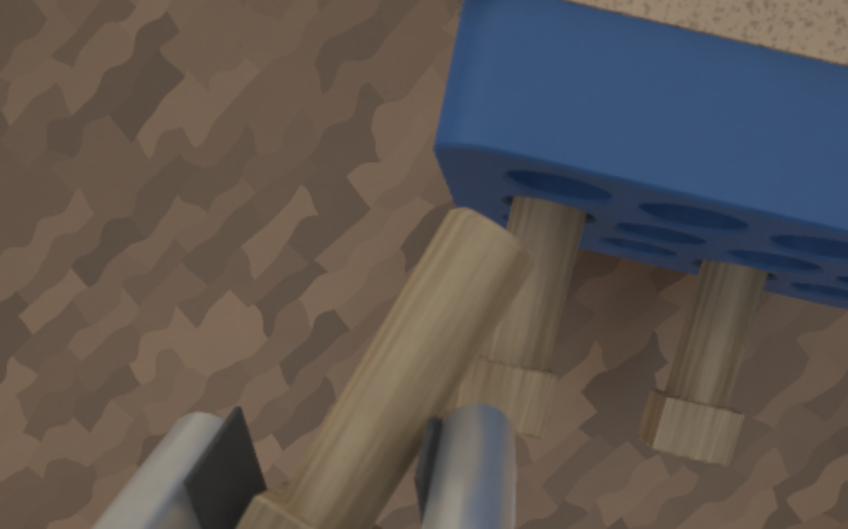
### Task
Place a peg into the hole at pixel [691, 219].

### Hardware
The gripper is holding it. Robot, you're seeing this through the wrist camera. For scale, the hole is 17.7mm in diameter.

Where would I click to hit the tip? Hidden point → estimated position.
[497, 230]
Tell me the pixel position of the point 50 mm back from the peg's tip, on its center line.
[324, 517]
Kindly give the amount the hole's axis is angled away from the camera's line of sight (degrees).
79 degrees
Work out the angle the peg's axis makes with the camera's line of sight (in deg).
83 degrees
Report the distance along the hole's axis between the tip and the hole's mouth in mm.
10 mm
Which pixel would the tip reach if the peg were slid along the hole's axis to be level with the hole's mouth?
[514, 154]
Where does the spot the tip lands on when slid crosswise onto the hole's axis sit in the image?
[673, 284]
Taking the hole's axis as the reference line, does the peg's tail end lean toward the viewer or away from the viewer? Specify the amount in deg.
toward, 3 degrees
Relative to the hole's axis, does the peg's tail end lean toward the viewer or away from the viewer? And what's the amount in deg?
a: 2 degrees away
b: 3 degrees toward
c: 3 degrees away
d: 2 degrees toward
b
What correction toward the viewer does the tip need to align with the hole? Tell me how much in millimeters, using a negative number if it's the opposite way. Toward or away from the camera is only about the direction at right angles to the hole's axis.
-19
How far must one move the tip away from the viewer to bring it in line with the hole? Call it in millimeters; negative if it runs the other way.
19
